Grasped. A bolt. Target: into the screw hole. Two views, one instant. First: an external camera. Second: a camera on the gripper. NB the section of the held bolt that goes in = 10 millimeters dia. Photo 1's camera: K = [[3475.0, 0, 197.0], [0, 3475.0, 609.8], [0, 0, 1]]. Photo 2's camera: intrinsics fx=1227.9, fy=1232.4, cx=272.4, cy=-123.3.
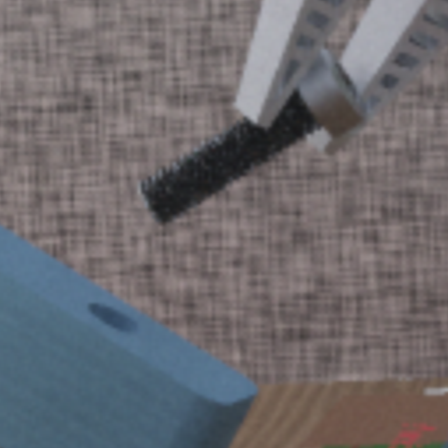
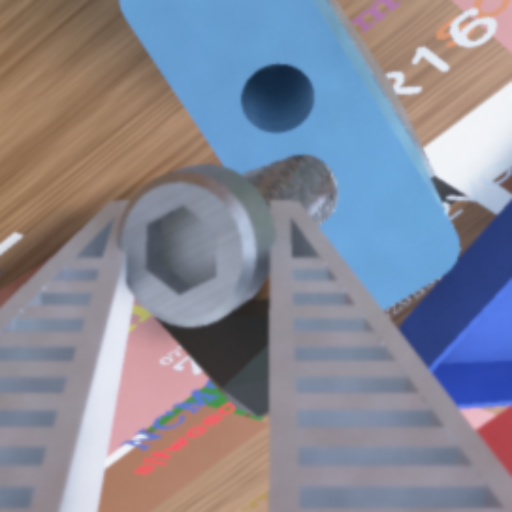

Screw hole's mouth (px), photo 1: [115, 319]
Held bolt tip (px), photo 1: [150, 205]
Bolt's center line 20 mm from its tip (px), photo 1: [241, 148]
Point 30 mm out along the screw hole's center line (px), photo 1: [186, 178]
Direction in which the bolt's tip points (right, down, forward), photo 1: [-0.84, 0.50, 0.22]
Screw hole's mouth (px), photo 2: [277, 98]
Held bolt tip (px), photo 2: [304, 190]
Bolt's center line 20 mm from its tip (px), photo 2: [255, 214]
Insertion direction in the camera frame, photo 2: [-0.10, -0.23, 0.97]
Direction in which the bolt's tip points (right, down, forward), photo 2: [0.32, 0.10, 0.94]
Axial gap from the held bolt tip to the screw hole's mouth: 21.9 mm
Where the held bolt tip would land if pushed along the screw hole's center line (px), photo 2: [286, 122]
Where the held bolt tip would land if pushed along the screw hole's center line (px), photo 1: [99, 307]
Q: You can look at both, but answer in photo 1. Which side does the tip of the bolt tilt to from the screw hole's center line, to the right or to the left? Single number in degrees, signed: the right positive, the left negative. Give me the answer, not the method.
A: -31
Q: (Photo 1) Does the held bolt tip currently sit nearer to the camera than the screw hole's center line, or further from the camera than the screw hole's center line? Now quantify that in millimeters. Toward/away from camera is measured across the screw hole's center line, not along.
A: 1.9 mm further
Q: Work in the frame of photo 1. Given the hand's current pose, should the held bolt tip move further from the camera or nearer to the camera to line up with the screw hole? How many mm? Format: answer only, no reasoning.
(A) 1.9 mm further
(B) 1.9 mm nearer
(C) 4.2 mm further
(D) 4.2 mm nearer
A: B
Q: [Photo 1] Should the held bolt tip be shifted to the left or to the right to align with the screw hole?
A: Right
